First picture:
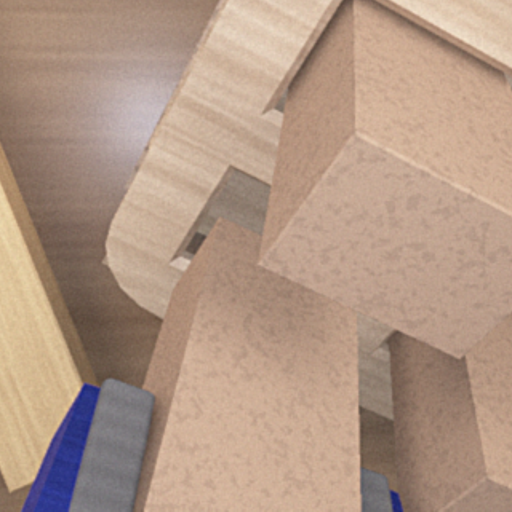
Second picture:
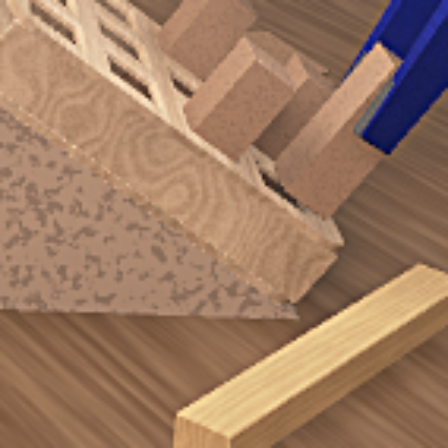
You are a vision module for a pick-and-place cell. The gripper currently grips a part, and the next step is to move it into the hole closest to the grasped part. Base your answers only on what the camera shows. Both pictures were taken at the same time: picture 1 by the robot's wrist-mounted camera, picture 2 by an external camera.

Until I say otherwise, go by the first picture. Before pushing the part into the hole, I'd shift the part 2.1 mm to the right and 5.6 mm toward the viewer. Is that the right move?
Yes. It's already straight, so go ahead.
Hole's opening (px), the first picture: (279, 255)
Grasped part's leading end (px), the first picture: (262, 284)
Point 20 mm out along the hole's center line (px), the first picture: (266, 348)
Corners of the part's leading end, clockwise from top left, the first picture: (220, 215), (356, 279), (299, 345), (173, 288)
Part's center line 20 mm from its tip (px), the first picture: (248, 380)
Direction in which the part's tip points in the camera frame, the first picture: [0.10, -0.51, 0.85]
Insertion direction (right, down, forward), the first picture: [0.10, -0.52, 0.85]
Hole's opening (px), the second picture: (283, 186)
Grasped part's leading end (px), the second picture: (298, 192)
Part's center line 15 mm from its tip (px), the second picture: (325, 162)
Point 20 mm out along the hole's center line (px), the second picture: (319, 146)
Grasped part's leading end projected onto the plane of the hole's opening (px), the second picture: (295, 195)
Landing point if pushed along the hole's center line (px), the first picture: (263, 277)
